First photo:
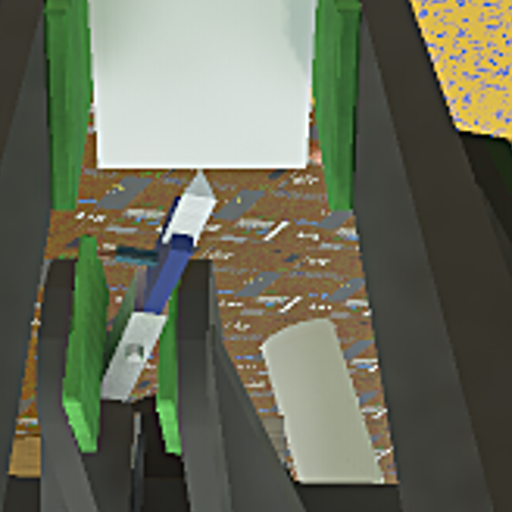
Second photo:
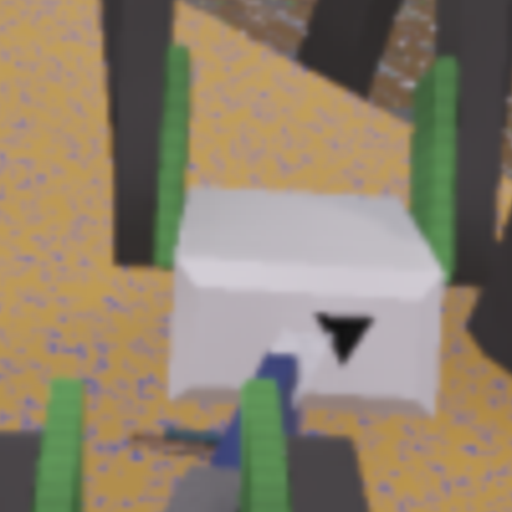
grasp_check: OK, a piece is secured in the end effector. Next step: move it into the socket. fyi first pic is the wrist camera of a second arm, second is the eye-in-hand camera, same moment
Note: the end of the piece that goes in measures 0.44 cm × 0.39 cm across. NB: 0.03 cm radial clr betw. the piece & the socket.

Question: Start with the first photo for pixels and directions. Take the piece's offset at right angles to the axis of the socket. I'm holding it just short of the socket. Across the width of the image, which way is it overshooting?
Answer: To the left.
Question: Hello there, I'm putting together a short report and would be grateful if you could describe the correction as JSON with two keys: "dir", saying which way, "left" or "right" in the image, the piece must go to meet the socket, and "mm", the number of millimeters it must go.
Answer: {"dir": "right", "mm": 4}
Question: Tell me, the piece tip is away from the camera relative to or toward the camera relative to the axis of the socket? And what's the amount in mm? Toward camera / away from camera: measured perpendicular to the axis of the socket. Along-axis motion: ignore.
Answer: 0 mm
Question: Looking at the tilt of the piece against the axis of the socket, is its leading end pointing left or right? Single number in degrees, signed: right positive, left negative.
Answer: 13
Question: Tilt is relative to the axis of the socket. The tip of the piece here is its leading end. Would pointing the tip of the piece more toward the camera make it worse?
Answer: Yes
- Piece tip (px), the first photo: (200, 187)
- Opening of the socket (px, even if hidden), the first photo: (230, 141)
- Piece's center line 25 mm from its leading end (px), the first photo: (160, 273)
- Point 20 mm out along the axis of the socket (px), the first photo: (228, 245)
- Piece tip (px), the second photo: (307, 346)
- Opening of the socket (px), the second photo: (344, 333)
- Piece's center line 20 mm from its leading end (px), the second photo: (256, 444)
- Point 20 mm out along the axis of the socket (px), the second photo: (358, 386)
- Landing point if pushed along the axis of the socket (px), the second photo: (304, 326)
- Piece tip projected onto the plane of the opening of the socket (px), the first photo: (200, 143)
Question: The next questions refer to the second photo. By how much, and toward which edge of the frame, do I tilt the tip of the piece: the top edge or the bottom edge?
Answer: 10° toward the bottom edge
